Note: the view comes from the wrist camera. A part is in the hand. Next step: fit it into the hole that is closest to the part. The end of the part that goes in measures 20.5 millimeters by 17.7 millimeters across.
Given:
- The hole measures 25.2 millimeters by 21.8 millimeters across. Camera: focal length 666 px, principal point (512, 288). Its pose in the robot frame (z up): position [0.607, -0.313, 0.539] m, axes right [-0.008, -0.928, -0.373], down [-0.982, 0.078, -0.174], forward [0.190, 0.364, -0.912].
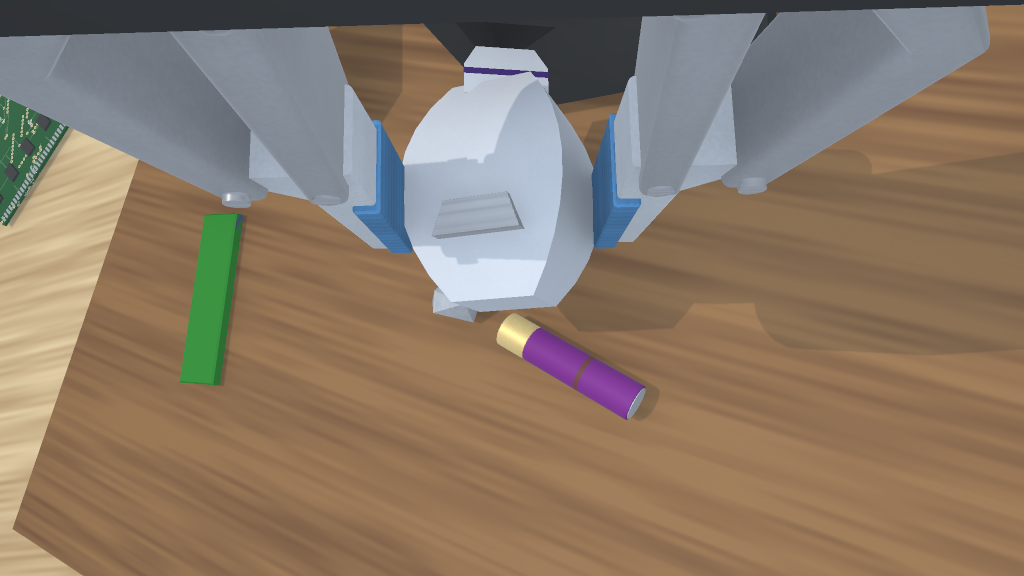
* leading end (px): (503, 57)
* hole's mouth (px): (501, 40)
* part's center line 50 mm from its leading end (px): (504, 250)
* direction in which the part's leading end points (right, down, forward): [-0.01, -0.98, 0.19]
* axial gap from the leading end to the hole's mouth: 4.2 mm
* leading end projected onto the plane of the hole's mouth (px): (502, 41)
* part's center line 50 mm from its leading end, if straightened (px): (504, 250)

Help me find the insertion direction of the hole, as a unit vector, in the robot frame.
[1.00, 0.00, 0.00]

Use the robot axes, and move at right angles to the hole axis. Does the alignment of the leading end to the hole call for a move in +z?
yes

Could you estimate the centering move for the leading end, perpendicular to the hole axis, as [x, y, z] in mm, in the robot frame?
[0.0, 0.1, 0.9]

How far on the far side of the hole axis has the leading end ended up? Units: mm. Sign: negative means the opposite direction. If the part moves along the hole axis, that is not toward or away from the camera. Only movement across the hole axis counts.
0.8

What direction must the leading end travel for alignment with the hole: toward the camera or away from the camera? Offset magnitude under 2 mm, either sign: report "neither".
neither
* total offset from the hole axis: 0.9 mm
